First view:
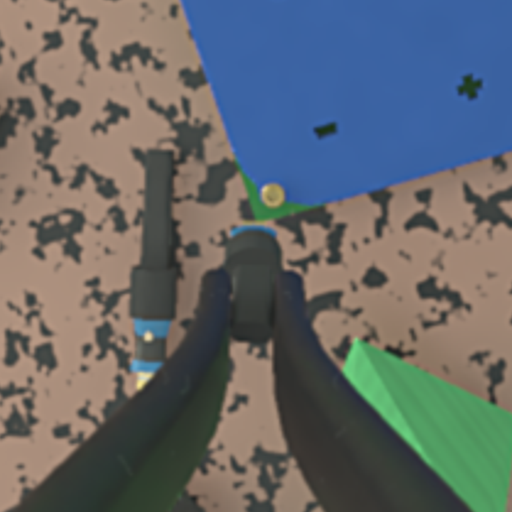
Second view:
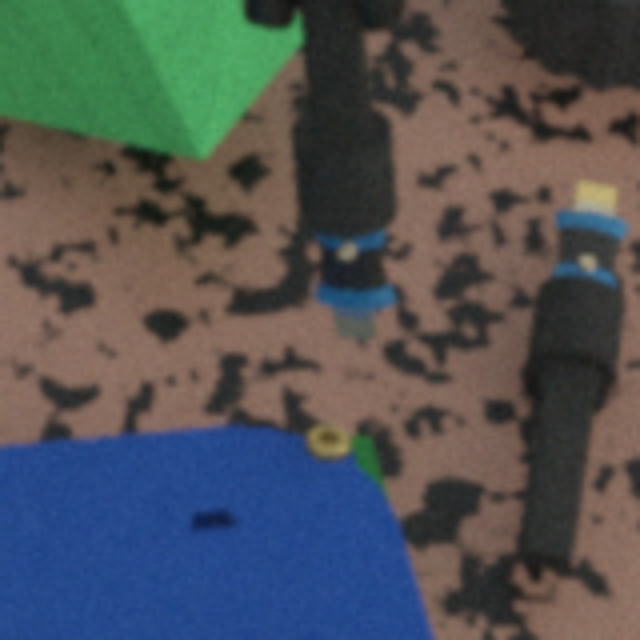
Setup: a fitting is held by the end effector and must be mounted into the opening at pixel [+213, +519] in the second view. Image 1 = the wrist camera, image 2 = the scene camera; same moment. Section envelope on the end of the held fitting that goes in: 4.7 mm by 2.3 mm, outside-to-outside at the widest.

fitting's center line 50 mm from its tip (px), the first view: (251, 323)
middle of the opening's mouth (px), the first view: (326, 130)
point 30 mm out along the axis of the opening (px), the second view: (218, 311)
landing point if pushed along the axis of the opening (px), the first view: (262, 204)
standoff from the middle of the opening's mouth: 15.7 mm
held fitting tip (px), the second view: (357, 331)
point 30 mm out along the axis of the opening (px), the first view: (318, 166)
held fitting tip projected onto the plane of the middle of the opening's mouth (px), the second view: (350, 436)
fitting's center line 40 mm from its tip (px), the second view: (333, 32)
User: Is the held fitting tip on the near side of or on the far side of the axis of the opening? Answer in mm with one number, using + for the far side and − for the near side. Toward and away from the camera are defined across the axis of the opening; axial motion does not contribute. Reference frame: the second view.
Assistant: 14.7
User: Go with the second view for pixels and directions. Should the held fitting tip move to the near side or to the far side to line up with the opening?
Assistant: near side
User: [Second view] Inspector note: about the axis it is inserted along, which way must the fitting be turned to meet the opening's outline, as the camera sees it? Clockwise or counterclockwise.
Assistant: counterclockwise
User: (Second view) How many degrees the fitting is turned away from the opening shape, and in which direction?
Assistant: 19.9° clockwise
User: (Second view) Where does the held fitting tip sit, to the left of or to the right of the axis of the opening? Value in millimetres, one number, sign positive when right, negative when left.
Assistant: 14.8
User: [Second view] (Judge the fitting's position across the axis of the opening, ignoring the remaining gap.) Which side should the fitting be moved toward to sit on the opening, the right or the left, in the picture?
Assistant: left
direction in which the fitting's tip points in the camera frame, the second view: [0.15, 0.78, 0.60]
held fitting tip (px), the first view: (254, 227)
